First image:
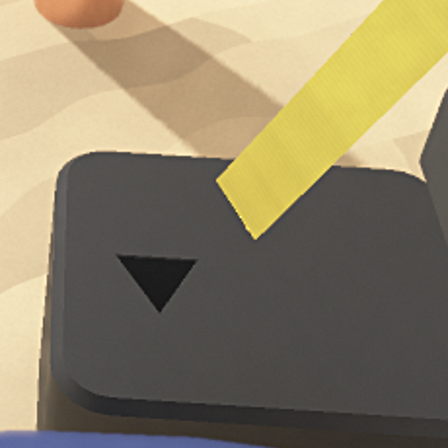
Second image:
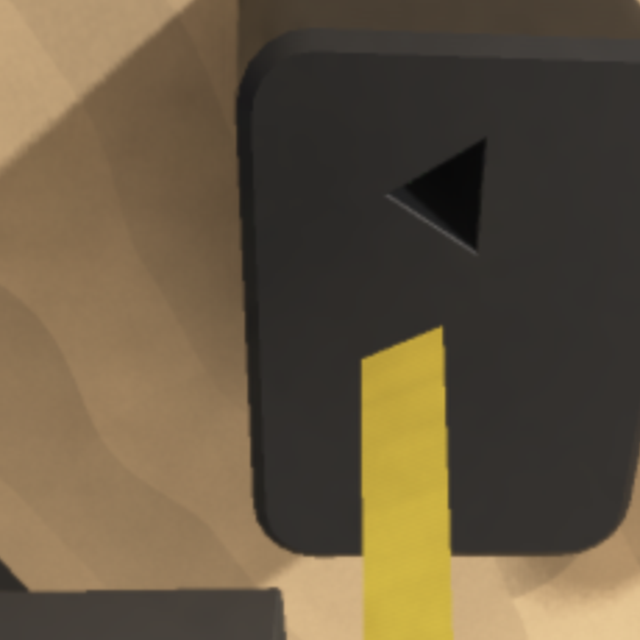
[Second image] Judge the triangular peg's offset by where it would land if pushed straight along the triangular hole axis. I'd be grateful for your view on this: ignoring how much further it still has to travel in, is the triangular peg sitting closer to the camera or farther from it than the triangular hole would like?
farther

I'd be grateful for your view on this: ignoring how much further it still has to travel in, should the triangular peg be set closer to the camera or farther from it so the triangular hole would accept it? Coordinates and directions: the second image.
closer

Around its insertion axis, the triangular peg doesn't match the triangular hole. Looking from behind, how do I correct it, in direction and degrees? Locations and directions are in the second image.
Clockwise by 3°

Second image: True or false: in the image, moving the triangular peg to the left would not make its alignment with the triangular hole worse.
False

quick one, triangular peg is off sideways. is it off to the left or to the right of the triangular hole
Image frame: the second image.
to the left

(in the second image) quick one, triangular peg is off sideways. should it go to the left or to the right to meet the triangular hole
to the right

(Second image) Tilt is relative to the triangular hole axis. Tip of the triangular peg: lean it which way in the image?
Left

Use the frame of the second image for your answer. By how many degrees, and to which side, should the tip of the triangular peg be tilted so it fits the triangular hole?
9° to the left

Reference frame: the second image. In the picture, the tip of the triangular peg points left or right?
right

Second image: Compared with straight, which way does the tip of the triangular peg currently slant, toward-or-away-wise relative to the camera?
Toward the camera

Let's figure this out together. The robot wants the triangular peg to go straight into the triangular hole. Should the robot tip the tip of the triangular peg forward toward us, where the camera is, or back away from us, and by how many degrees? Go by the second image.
Back away from us, 22 degrees.

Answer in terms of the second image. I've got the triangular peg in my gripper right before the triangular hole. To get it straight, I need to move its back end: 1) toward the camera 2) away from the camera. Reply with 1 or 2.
1
